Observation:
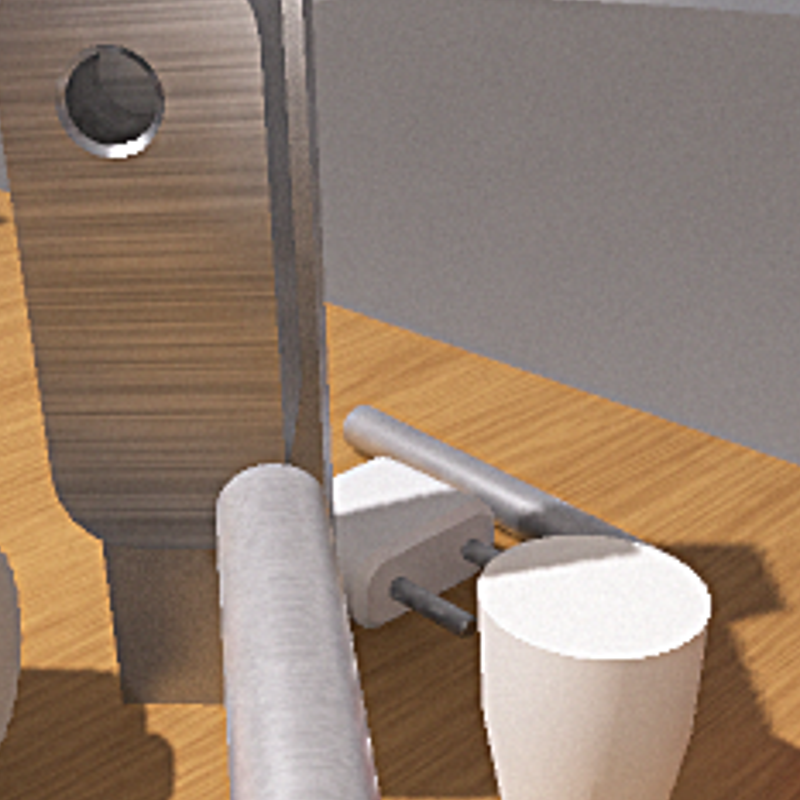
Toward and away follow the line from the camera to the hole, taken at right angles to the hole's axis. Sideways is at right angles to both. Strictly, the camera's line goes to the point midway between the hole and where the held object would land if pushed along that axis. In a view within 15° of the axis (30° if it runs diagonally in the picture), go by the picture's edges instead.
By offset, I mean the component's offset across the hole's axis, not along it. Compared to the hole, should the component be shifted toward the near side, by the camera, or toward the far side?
Toward the near side, 17.7 mm.

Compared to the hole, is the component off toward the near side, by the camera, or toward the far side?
Toward the far side, 17.7 mm.

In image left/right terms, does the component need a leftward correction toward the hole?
Yes

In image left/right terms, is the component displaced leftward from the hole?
No

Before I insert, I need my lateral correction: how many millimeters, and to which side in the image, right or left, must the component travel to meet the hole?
32.5 mm, left

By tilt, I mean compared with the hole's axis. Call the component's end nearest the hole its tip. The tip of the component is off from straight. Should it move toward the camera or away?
away

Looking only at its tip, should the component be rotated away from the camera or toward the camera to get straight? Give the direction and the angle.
Away from the camera, 2°

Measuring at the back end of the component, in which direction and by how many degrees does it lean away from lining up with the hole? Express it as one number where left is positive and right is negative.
-10°

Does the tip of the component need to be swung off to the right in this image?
Yes.
